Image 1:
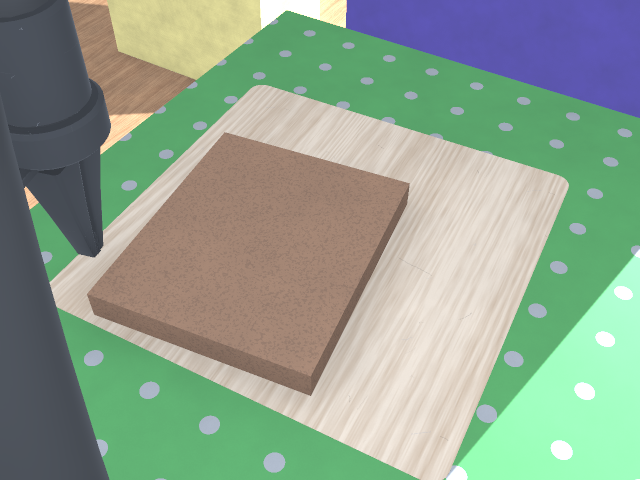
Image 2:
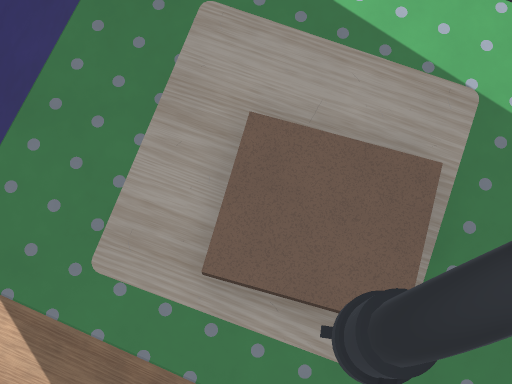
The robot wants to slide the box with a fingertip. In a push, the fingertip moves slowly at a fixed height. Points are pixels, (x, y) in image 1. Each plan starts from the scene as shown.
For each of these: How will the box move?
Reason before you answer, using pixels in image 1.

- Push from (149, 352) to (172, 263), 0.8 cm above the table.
Center of mass: (261, 244)
Looking along the push, its line passes 6.7 cm left of the center of mass.
Pushing on the left turns it clockwise.
Answer: It slides, and turns clockwise by about 20° (seen from above).

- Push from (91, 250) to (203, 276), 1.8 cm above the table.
Center of mass: (261, 244)
Looking along the push, its line passes 4.8 cm right of the center of mass.
Pushing on the right turns it counterclockwise.
Answer: It slides, and turns counterclockwise by about 20° (seen from above).

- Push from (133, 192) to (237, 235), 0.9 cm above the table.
Center of mass: (261, 244)
Looking along the push, its line passes 0.1 cm left of the center of mass.
That leaves almost no lever to turn it.
Answer: It slides along with almost no turn.

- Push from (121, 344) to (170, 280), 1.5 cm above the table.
Center of mass: (261, 244)
Looking along the push, its line passes 4.4 cm left of the center of mass.
Pushing on the left turns it clockwise.
Answer: It slides, and turns clockwise by about 10° (seen from above).

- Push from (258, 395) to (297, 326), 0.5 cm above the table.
Center of mass: (261, 244)
Looking along the push, its line passes 5.6 cm right of the center of mass.
Pushing on the right turns it counterclockwise.
Answer: It slides, and turns counterclockwise by about 10° (seen from above).

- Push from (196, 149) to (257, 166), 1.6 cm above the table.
Center of mass: (261, 244)
Looking along the push, its line passes 7.9 cm left of the center of mass.
Pushing on the left turns it clockwise.
Answer: It slides, and turns clockwise by about 15° (seen from above).

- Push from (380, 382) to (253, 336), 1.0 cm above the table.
Center of mass: (261, 244)
Looking along the push, its line passes 8.0 cm left of the center of mass.
Pushing on the left turns it clockwise.
Answer: It slides, and turns clockwise by about 20° (seen from above).

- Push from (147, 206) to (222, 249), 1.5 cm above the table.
Center of mass: (261, 244)
Looking along the push, its line passes 2.4 cm right of the center of mass.
Pushing on the right turns it counterclockwise.
Answer: It slides, and turns counterclockwise by about 10° (seen from above).
